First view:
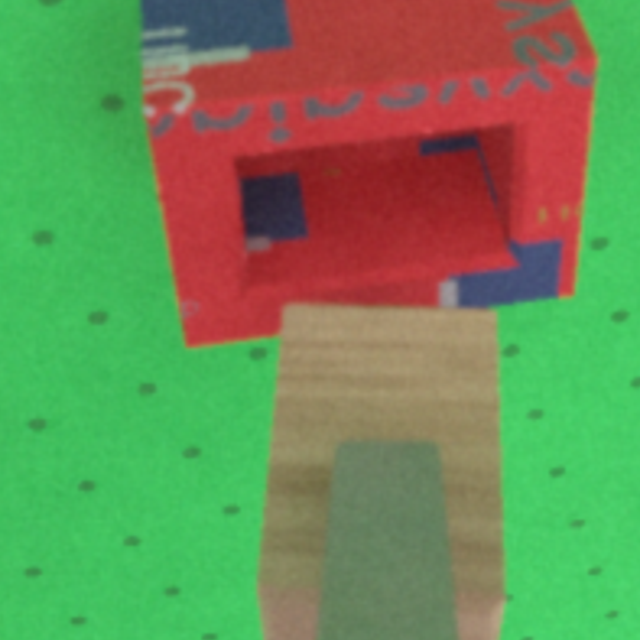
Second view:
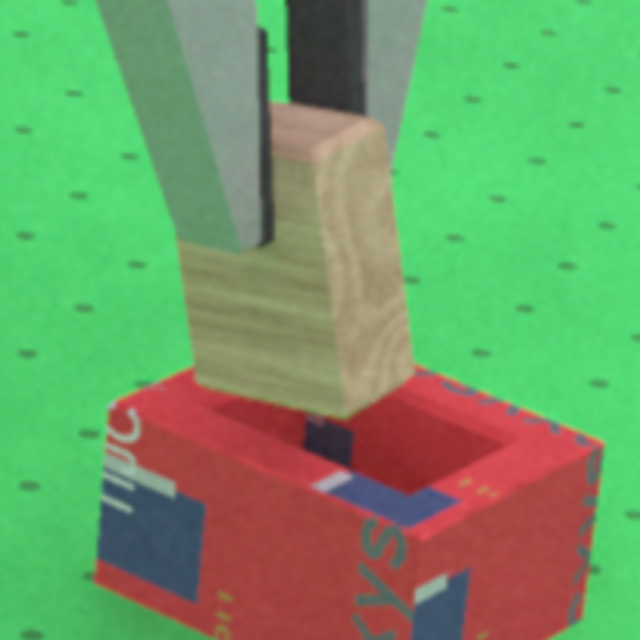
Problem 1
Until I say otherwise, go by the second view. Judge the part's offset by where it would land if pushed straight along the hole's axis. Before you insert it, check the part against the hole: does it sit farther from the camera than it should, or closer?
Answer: Closer
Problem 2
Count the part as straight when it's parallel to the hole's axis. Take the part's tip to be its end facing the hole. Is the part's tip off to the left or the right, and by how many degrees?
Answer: The right, 12°
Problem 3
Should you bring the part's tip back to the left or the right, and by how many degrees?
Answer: The left, 12°
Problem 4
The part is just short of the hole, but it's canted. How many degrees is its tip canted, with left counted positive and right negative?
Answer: -12°
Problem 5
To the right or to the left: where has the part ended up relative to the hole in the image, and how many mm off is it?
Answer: To the left, 5.2 mm
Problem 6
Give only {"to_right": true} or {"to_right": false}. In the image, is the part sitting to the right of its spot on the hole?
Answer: {"to_right": false}
